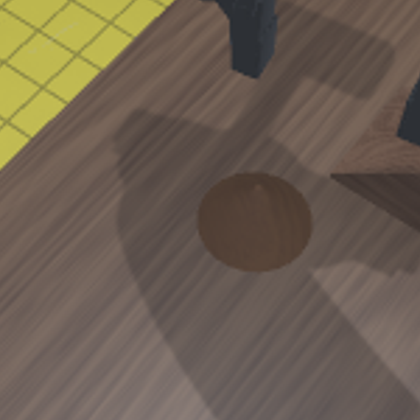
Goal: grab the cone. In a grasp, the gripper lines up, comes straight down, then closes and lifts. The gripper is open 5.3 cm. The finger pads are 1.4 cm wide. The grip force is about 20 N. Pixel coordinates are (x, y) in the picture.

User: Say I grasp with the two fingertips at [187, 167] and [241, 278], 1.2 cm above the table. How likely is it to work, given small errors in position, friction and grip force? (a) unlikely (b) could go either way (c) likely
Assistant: a
